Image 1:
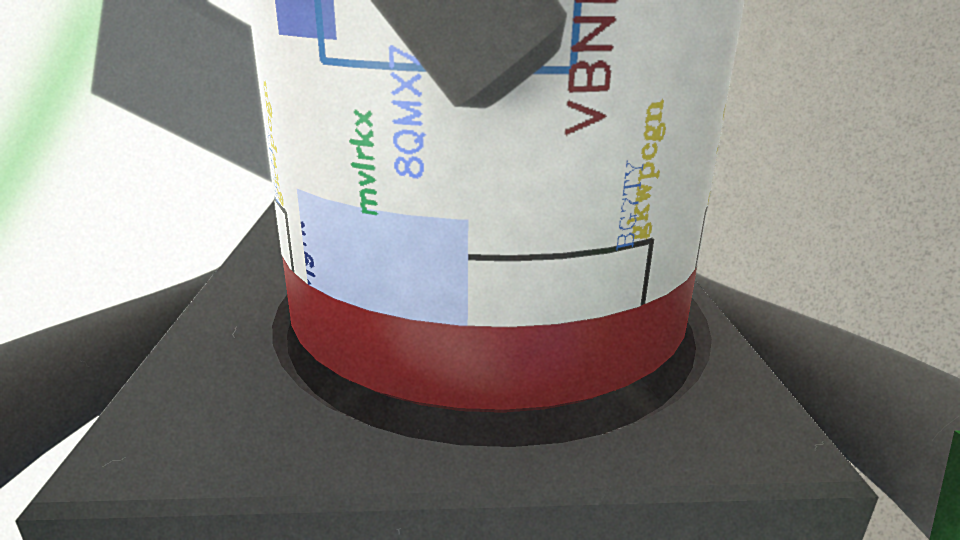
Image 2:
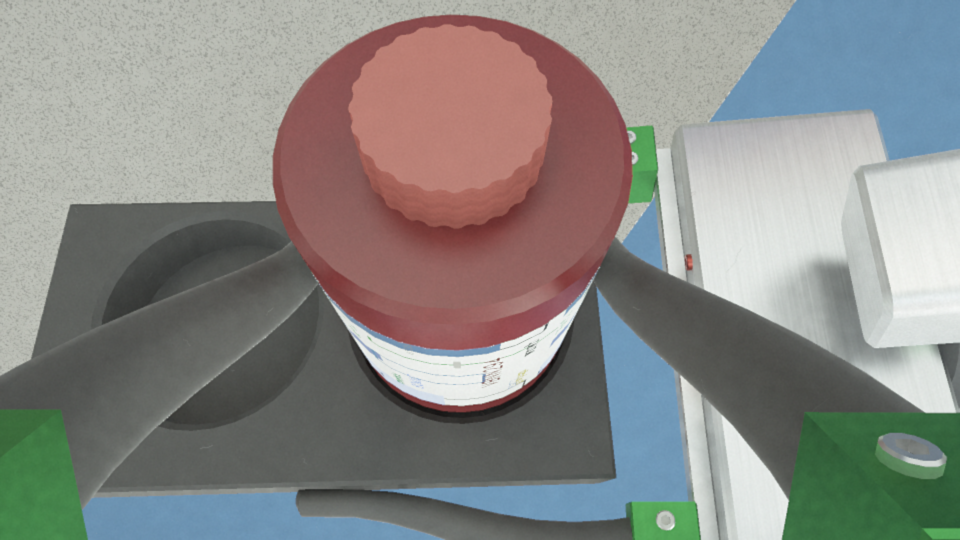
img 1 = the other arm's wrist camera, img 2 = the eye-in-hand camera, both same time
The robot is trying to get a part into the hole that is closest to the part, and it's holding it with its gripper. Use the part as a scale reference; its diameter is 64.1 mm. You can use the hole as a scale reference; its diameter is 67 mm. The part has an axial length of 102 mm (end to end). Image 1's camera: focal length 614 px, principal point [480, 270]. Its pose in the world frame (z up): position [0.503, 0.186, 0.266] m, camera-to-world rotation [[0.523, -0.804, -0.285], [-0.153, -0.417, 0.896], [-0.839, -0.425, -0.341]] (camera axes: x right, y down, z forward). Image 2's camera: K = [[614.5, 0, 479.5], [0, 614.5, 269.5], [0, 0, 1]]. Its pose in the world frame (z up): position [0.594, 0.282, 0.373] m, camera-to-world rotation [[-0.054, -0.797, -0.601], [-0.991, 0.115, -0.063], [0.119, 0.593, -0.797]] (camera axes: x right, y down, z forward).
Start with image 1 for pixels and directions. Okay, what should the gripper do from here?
It's lined up and straight, so slide it straight in.
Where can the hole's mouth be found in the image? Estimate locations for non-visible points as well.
[491, 304]
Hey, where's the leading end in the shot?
[488, 300]
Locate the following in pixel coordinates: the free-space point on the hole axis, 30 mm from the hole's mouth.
[495, 126]
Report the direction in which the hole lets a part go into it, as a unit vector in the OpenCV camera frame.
[-0.02, 0.91, 0.42]
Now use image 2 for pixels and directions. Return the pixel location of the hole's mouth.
[461, 308]
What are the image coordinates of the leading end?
[460, 308]
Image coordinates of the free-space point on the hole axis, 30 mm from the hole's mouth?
[459, 272]
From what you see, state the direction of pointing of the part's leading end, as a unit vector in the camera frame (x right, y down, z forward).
[-0.01, 0.38, 0.93]
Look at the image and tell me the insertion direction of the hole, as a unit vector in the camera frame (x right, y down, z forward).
[-0.01, 0.38, 0.93]
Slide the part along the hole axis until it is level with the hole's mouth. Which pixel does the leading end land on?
[461, 309]
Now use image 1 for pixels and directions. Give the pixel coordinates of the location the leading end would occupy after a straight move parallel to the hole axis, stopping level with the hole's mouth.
[488, 304]
